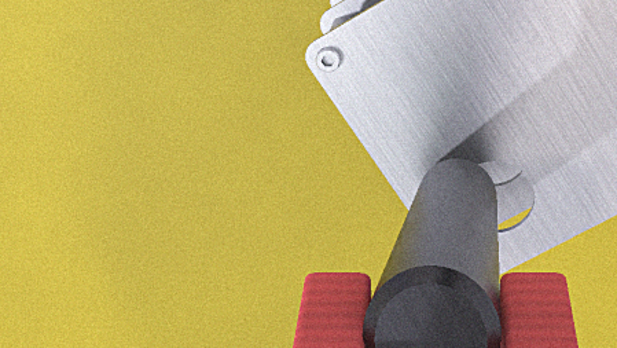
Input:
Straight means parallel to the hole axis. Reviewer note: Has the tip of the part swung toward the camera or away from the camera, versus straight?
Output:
The tip has swung 19° away from the camera.

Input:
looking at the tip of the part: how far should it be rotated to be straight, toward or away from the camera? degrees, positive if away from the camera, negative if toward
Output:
-19°

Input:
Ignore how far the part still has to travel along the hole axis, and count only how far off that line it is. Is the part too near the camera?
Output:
Yes

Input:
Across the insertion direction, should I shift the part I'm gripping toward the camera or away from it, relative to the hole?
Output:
I should shift it away from the camera.

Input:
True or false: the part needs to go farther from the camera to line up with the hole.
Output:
True

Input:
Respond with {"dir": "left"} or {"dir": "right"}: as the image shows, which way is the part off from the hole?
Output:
{"dir": "left"}
